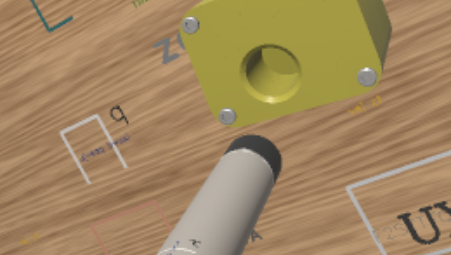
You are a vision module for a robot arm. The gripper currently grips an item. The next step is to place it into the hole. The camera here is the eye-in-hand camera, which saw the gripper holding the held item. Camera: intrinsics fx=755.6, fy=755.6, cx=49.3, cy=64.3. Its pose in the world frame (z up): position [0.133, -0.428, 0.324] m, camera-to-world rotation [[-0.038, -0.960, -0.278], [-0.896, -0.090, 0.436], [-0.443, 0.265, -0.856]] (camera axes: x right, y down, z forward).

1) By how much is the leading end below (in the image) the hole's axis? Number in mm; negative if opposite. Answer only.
18

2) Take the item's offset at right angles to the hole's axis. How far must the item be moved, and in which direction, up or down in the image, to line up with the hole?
18 mm up

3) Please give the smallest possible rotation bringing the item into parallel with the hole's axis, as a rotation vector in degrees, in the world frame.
[0, 0, 0]

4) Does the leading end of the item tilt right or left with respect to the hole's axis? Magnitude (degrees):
0°

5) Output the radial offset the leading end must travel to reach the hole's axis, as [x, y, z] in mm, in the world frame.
[18.0, 2.5, 0.0]

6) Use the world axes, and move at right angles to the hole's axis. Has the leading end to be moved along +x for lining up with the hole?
Yes
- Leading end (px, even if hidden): [254, 159]
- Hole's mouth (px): [270, 73]
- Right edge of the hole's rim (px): [296, 77]
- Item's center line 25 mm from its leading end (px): [236, 191]
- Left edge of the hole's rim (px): [244, 70]
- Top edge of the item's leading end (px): [256, 136]
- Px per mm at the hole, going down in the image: 2.7
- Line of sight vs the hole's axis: 19°
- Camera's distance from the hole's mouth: 28.0 cm
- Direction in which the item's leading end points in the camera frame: [0.44, -0.27, 0.86]
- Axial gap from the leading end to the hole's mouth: 36 mm
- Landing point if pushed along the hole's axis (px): [275, 122]
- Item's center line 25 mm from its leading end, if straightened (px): [236, 191]
